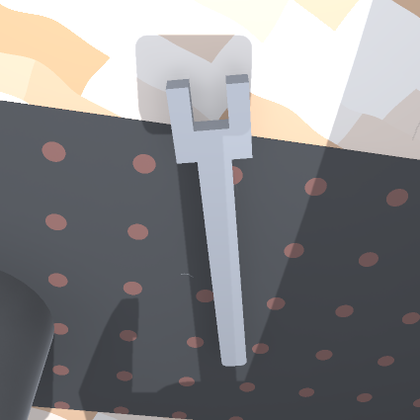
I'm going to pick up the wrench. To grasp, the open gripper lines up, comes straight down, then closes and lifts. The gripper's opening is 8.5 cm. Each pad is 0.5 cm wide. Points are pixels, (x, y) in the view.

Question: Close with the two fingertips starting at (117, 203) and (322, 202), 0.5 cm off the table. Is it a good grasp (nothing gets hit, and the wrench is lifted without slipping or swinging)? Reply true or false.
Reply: true
